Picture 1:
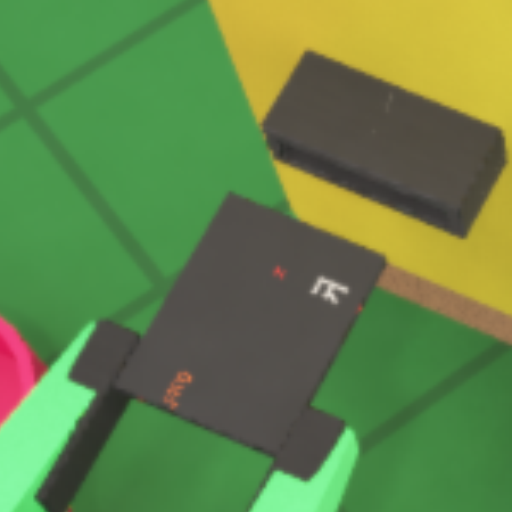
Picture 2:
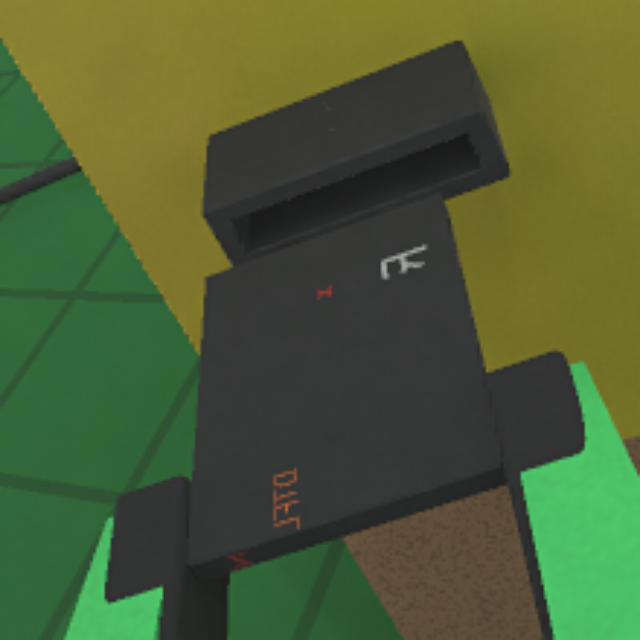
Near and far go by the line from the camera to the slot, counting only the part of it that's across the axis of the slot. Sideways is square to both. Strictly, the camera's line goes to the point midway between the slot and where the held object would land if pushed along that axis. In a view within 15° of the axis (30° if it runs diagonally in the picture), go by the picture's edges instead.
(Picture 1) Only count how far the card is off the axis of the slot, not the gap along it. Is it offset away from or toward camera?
Toward

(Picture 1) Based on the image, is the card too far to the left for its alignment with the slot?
Yes

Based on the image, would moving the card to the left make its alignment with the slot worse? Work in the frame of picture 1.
Yes

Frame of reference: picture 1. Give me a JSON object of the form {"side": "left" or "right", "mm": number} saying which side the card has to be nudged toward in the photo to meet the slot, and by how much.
{"side": "right", "mm": 3.4}

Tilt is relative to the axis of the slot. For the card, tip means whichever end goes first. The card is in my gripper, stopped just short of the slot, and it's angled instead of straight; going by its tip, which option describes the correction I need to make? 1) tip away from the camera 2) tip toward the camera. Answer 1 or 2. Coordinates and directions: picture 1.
2

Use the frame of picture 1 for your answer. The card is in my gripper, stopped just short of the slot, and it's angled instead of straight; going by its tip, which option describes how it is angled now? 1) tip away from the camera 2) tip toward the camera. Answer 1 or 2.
1

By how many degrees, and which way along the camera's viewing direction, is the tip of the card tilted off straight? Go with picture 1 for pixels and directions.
2° away from the camera
